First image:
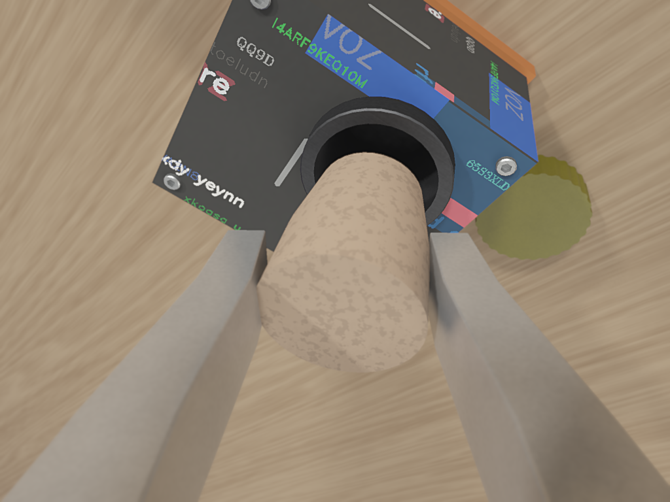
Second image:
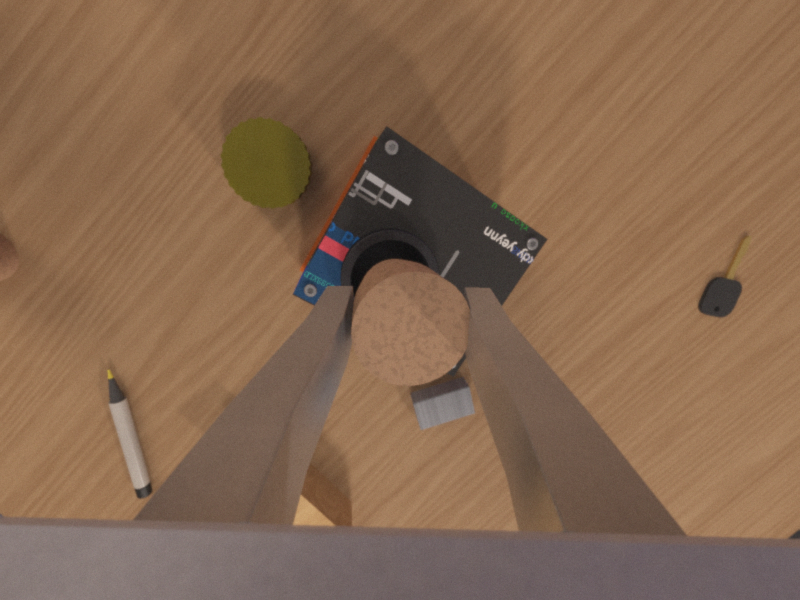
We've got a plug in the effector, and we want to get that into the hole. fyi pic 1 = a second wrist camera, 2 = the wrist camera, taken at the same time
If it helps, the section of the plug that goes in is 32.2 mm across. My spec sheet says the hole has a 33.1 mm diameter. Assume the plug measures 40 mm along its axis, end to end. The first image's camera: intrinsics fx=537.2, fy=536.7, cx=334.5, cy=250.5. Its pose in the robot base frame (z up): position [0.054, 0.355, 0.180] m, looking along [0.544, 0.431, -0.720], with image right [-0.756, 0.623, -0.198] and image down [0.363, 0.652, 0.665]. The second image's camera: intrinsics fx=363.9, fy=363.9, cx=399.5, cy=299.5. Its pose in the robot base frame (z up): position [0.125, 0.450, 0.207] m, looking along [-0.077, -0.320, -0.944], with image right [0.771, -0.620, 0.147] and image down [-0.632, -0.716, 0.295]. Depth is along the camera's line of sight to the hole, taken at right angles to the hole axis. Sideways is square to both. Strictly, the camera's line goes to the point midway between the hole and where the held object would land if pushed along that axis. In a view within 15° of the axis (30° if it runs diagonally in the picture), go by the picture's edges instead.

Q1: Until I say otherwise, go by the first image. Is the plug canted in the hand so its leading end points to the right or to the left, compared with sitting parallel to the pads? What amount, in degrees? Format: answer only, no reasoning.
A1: Right, 10 degrees

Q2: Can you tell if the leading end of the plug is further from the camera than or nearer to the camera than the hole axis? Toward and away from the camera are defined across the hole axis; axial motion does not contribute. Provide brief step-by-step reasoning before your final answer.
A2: The first image: leading end at (369, 197), hole at (374, 180)
The second image: leading end at (394, 292), hole at (391, 280)
Let g be the gap along the axis, d the offset away from the first image's camera, and s the offset to the right in the first image
s ≈ -0.1 mm
In the first image it looks 4.5 mm out along the axis: 0.58 g + 0.81 d = 4.5
In the second image it looks 4.5 mm out along the axis: 0.27 g - 0.79 d - 0.56 s = 4.5
Solving: g = 10.6 mm, d = -2.0 mm
Answer: Nearer

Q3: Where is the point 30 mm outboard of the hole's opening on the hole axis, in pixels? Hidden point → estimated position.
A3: (355, 256)

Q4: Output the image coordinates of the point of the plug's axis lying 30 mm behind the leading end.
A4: (347, 283)

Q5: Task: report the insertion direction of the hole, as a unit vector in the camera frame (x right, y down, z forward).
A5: [0.20, -0.66, 0.72]

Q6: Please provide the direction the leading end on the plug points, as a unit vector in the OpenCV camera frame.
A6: [0.20, -0.66, 0.72]

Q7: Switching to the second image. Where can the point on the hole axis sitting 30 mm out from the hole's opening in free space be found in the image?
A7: (402, 302)

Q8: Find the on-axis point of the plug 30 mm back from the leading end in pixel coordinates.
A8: (407, 319)

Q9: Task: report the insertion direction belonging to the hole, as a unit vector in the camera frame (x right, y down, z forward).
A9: [-0.15, -0.29, 0.94]

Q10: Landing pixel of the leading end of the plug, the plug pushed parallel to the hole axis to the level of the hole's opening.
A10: (390, 285)

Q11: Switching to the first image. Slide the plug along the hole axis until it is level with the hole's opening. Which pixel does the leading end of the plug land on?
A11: (376, 174)
